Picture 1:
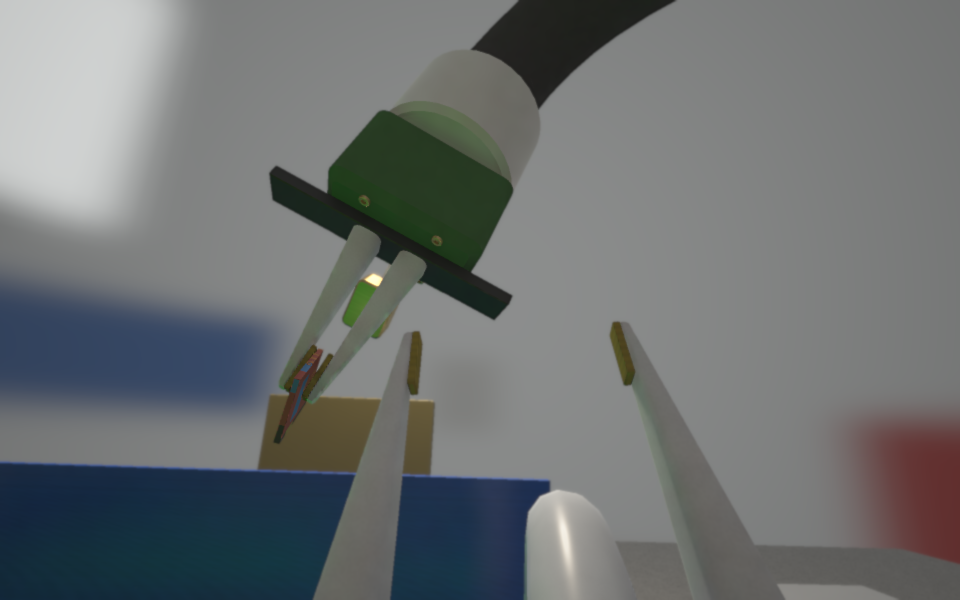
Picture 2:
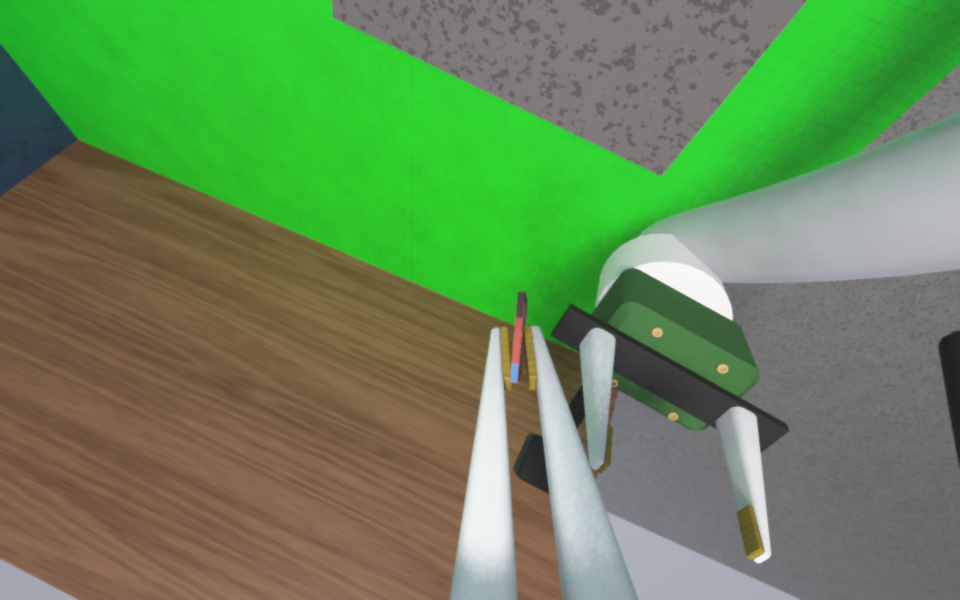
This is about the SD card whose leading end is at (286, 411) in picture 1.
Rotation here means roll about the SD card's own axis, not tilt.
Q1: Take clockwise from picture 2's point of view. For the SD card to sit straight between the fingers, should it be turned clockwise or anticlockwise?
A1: anticlockwise
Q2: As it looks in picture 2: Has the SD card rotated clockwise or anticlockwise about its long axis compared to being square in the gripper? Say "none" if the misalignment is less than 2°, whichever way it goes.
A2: clockwise
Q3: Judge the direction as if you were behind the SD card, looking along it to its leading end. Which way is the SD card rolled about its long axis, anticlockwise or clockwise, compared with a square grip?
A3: clockwise
